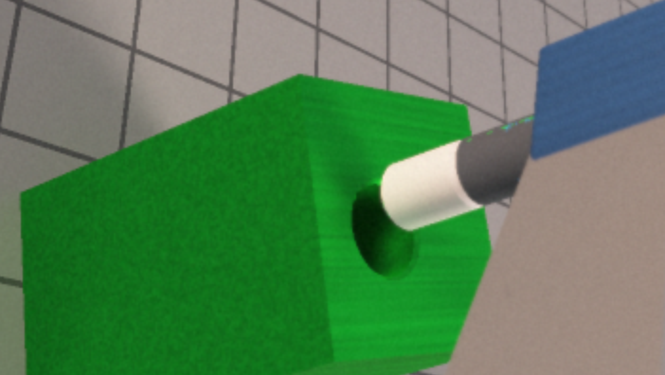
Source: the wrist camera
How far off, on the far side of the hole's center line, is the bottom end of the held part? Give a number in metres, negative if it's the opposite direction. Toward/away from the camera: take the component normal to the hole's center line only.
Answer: -0.0008

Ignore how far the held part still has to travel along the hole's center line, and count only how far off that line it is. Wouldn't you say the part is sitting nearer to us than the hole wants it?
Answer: Yes

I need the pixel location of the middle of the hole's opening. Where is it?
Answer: [386, 228]

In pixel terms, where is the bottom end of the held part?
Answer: [397, 198]

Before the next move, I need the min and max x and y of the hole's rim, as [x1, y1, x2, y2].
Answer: [354, 183, 417, 275]

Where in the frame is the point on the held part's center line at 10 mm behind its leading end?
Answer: [468, 174]

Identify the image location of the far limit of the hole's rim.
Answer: [413, 218]

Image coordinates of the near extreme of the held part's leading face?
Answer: [382, 203]

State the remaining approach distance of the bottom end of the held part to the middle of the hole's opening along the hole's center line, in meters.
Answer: 0.0033 m

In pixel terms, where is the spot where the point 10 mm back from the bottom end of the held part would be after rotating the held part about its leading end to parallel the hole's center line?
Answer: [468, 173]

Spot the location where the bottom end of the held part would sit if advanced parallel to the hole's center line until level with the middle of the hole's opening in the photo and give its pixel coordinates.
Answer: [375, 206]
